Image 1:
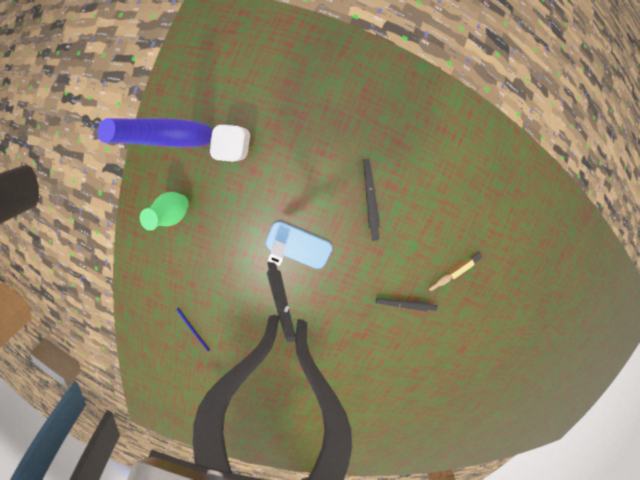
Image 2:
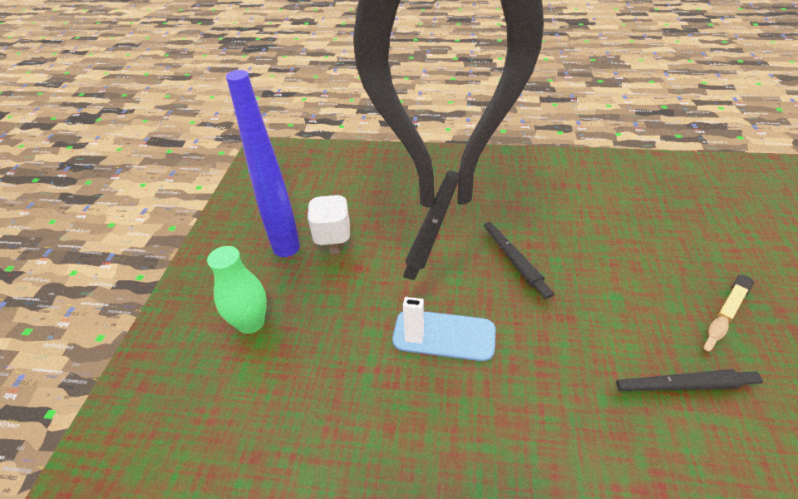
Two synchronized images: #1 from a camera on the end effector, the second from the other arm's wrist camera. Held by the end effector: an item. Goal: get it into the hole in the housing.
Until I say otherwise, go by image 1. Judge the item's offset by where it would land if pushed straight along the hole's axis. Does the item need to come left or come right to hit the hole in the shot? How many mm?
Right, 2.1 mm
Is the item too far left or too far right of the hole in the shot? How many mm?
Left, 2.1 mm
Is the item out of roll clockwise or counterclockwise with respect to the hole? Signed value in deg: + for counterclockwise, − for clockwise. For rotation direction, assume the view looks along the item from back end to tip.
4
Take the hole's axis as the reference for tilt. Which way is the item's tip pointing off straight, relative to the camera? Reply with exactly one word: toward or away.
toward
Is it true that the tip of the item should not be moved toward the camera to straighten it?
Yes
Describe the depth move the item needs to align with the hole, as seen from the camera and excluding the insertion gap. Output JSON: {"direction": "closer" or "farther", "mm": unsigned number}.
{"direction": "farther", "mm": 4.0}
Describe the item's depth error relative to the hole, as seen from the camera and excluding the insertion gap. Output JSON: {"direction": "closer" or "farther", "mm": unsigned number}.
{"direction": "closer", "mm": 4.0}
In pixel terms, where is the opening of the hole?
(275, 259)
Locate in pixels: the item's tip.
(271, 263)
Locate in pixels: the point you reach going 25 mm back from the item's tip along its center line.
(276, 282)
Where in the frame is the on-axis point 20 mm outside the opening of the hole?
(272, 269)
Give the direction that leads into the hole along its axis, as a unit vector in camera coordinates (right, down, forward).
[-0.04, -0.33, 0.94]
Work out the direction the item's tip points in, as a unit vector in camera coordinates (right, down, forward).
[-0.28, -0.47, 0.84]
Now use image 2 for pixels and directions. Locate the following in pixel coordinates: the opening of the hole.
(413, 302)
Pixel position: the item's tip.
(409, 277)
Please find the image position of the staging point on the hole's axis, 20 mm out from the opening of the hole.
(412, 279)
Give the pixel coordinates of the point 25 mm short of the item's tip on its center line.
(420, 250)
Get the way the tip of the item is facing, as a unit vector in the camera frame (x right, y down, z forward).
[-0.23, 0.61, 0.76]
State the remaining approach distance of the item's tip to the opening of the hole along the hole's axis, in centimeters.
1.75 cm
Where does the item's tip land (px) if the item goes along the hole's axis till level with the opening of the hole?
(409, 296)
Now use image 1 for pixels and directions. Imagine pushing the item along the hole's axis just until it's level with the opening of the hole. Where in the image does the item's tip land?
(274, 255)
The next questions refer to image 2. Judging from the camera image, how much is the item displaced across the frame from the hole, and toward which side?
1.8 mm toward the left
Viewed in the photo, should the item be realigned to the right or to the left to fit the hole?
Right
